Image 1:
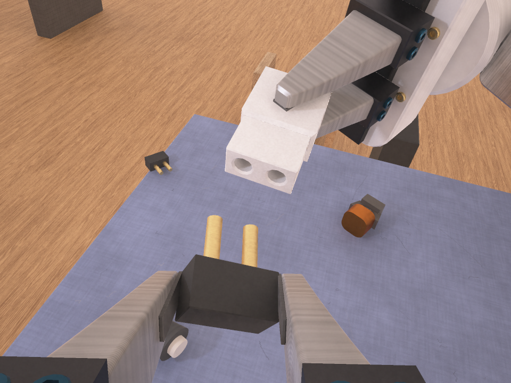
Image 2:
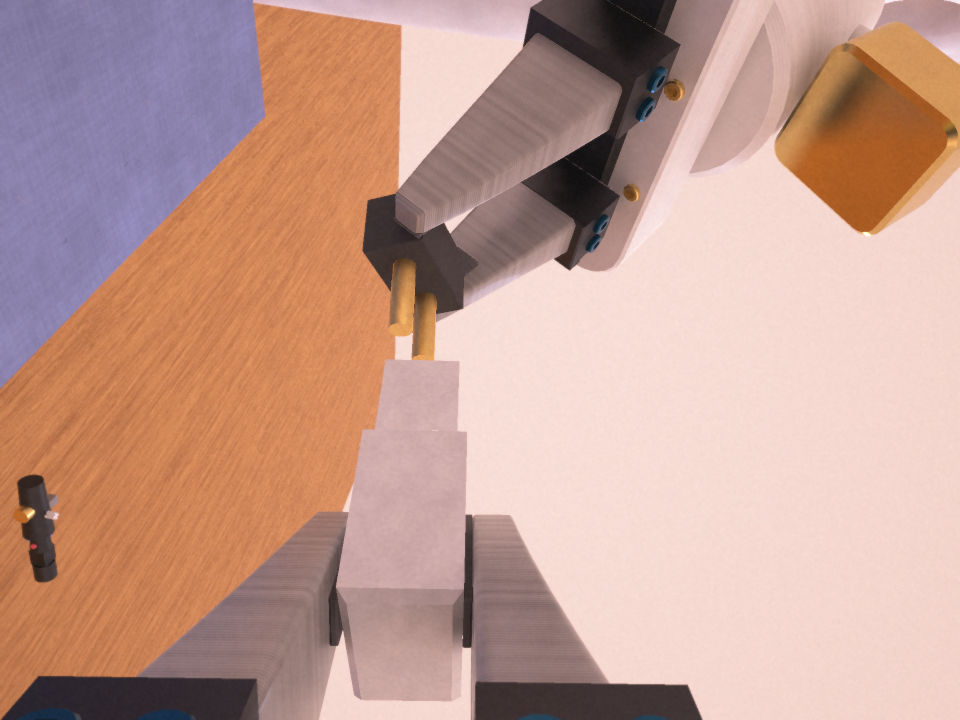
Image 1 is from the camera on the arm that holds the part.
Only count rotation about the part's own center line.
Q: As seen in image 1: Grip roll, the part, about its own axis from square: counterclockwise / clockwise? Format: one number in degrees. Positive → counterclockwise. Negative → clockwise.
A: -25

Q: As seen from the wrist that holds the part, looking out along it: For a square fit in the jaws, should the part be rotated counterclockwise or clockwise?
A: Counterclockwise

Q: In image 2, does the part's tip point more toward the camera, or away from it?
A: Toward

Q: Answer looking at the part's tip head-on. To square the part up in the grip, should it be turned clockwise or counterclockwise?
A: Clockwise
